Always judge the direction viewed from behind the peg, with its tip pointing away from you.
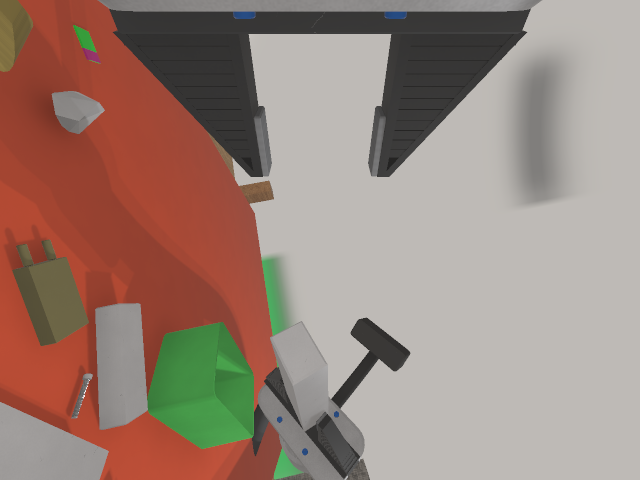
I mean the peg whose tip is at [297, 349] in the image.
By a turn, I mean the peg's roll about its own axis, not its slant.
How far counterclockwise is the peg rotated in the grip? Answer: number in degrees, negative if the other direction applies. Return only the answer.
15
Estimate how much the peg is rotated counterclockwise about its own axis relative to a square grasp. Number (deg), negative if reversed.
15
